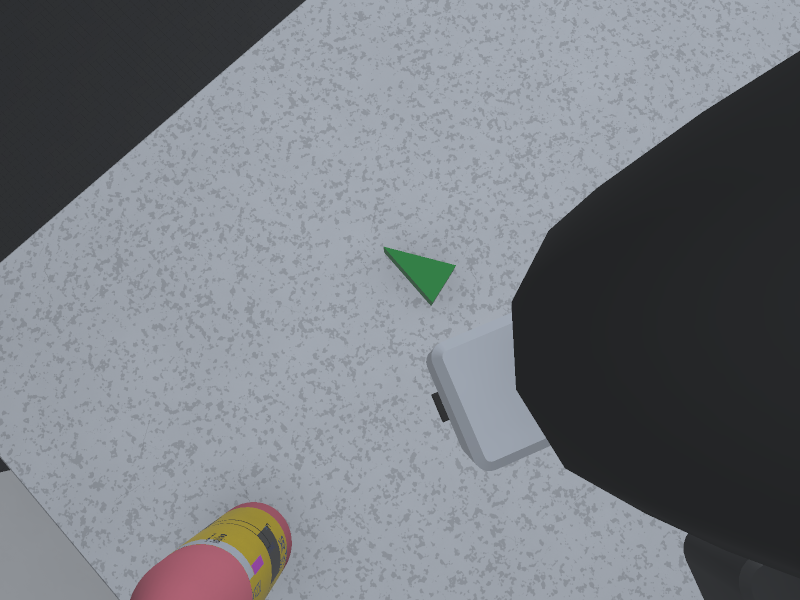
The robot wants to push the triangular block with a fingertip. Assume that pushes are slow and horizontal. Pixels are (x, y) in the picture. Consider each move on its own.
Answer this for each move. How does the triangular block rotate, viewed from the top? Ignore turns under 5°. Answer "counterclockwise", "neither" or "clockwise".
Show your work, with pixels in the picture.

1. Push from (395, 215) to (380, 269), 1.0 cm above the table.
Center of mass: (423, 273)
Looking along the push, its line passes 3.0 cm right of the center of mass.
Pushing on the right turns it counterclockwise.
Answer: counterclockwise

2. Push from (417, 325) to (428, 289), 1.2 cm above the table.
Center of mass: (423, 273)
Looking along the push, its line passes 0.7 cm right of the center of mass.
Pushing on the right turns it counterclockwise.
Answer: counterclockwise

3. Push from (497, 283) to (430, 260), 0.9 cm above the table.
Center of mass: (423, 273)
Looking along the push, its line passes 1.1 cm right of the center of mass.
Pushing on the right turns it counterclockwise.
Answer: counterclockwise

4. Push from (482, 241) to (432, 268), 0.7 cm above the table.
Center of mass: (423, 273)
The line of the push goes through the center of mass.
The fingertip meets that side 46° from head-on, so it slides along it, and the force ends up left of the center of mass.
That turns it clockwise.
Answer: clockwise

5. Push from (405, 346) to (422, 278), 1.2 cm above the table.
Center of mass: (423, 273)
Looking along the push, its line passes 0.1 cm right of the center of mass.
The fingertip meets that side 35° from head-on, so it slides along it, and the force ends up right of the center of mass.
That turns it counterclockwise.
Answer: counterclockwise
